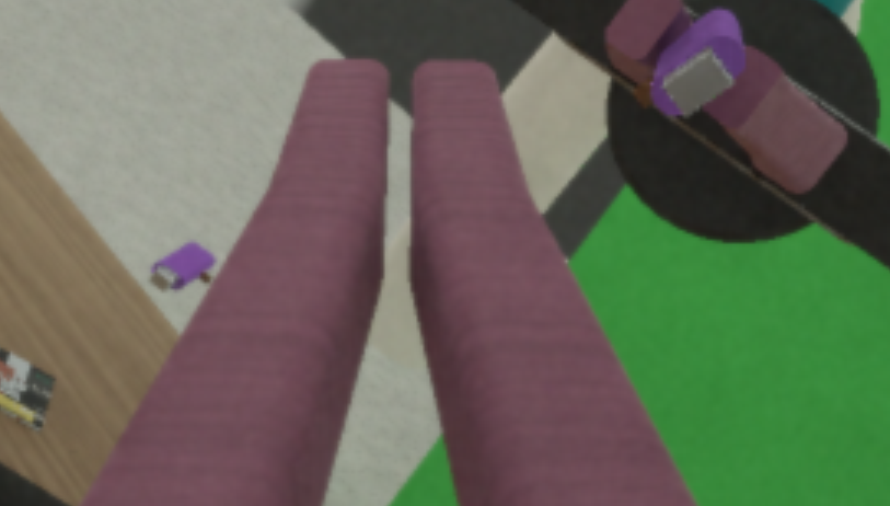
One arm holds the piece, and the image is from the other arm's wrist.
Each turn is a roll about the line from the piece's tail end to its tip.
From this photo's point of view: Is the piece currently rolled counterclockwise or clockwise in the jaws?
clockwise
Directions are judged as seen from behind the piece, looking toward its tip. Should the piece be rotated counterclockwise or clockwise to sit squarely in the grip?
clockwise
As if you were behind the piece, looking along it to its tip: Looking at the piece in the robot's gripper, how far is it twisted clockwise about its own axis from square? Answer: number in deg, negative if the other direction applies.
-18
